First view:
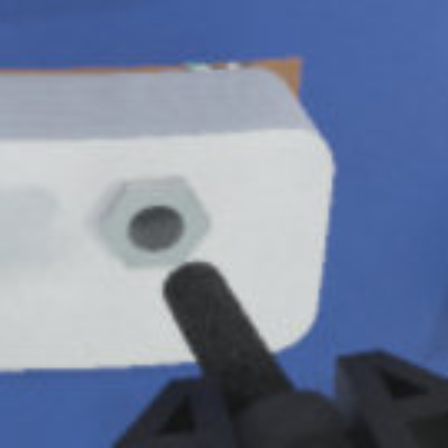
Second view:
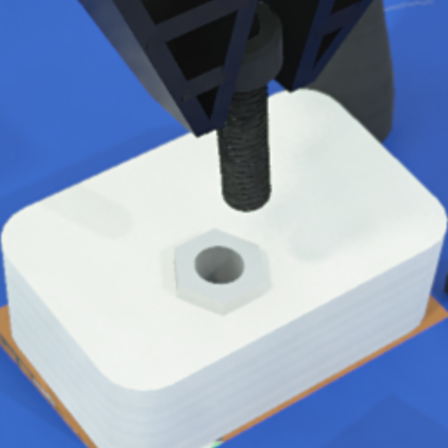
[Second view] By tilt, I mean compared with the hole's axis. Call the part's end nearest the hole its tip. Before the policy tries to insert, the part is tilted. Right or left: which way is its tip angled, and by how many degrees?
Right, 6 degrees
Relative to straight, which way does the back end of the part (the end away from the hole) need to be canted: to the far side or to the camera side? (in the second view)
Far side
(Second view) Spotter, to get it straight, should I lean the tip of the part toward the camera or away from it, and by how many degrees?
Toward the camera, 6°
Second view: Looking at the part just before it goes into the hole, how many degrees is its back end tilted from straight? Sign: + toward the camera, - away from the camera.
+6°
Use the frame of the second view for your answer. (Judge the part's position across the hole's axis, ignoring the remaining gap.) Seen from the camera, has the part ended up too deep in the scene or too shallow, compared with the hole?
Too shallow
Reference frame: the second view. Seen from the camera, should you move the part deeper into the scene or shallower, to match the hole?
Deeper
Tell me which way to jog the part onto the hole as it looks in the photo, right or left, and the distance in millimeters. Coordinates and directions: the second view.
Left, 3.5 millimeters
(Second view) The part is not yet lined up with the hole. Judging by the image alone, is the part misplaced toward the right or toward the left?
Toward the right
